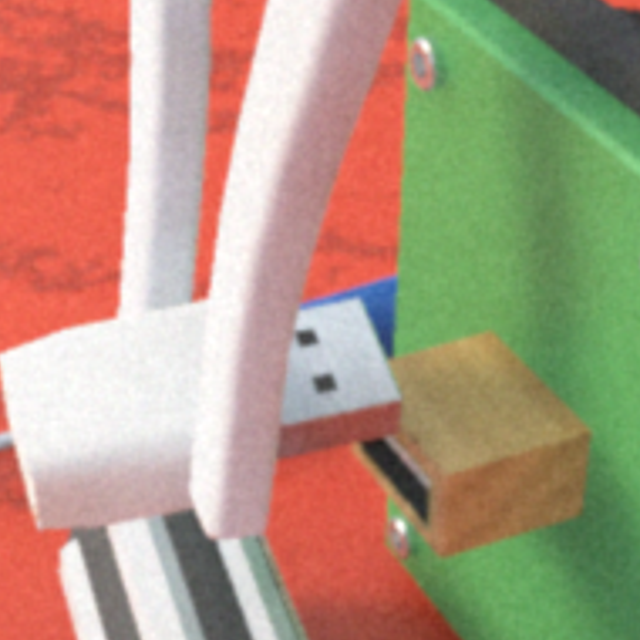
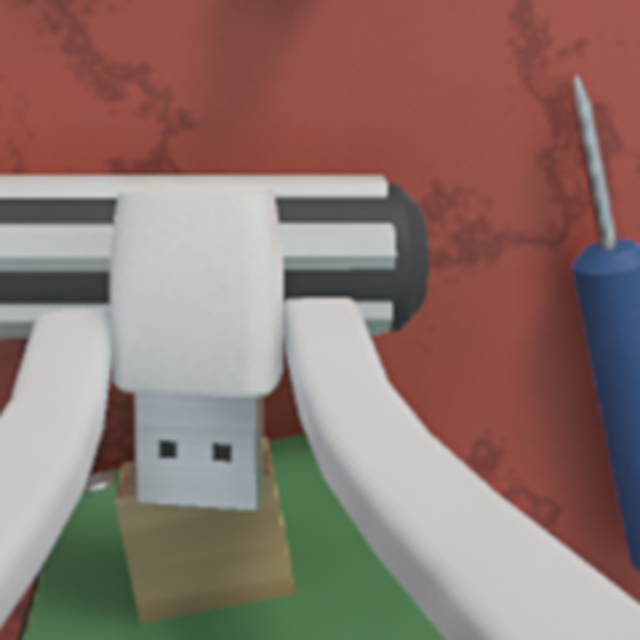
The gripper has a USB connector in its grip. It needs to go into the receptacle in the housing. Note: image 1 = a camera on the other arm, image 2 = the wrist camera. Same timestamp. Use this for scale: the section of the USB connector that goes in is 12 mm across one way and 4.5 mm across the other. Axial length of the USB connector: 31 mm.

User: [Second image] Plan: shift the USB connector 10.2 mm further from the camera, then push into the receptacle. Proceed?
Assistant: No. Tilt the USB connector's back end 10° to the left and 2° nearer to the camera, pivoting on its tip. Turn it 12° anticlockwise, as seen from its back end. Then make that move, and guide it straight in.
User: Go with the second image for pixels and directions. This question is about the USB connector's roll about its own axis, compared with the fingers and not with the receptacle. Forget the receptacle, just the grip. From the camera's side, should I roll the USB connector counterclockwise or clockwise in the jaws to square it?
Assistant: counterclockwise
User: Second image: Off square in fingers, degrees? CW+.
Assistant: +13°
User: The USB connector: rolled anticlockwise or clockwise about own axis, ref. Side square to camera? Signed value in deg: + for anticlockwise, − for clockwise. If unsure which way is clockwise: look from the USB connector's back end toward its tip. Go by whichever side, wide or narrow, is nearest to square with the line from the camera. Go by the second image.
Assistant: -12
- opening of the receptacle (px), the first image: [394, 463]
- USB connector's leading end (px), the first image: [380, 364]
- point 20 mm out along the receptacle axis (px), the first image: [182, 526]
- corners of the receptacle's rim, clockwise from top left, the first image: [362, 400], [431, 481], [428, 528], [360, 446]
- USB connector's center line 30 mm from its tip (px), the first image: [29, 439]
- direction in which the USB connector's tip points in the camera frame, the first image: [0.97, -0.21, 0.11]
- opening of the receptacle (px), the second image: [193, 466]
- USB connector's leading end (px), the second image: [200, 498]
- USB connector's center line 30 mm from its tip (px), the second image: [196, 197]
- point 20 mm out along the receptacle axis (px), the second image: [158, 290]
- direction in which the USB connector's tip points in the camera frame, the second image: [0.01, 1.00, 0.08]
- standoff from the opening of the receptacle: 1.2 mm
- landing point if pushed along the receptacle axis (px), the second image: [202, 509]
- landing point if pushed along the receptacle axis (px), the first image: [393, 361]
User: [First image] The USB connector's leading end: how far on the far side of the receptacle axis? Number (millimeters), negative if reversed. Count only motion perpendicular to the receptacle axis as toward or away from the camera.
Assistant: -5.8
